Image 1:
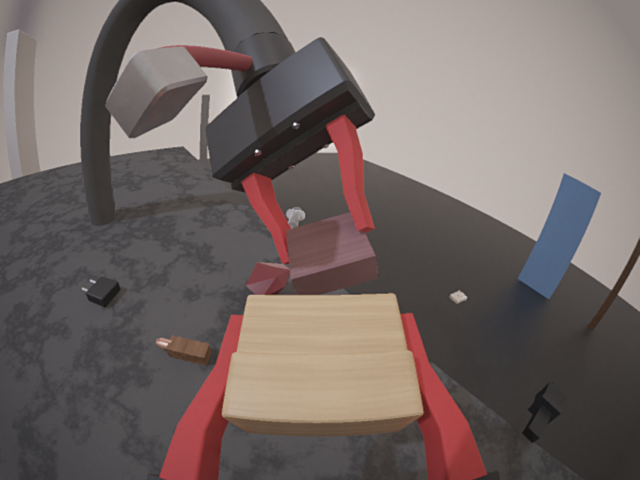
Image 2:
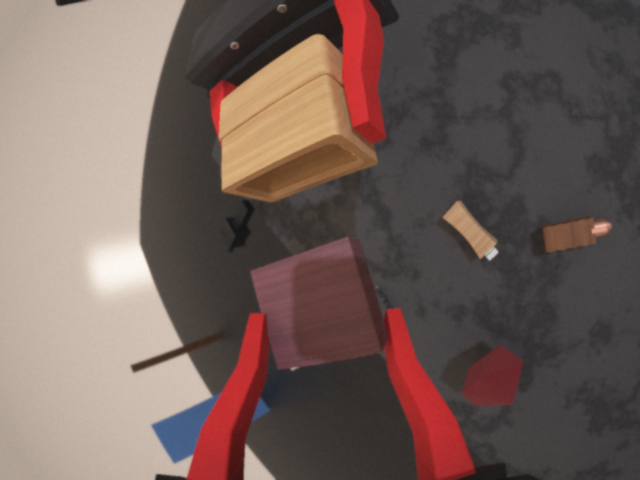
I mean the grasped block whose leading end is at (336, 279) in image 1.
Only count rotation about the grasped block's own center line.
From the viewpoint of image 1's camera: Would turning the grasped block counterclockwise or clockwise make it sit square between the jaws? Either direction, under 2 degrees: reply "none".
Counterclockwise
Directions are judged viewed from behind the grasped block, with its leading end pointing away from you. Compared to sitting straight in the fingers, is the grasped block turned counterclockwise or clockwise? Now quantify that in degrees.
22.1 degrees counterclockwise
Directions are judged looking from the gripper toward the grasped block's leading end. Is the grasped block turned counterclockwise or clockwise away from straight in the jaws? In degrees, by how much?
22.1 degrees counterclockwise
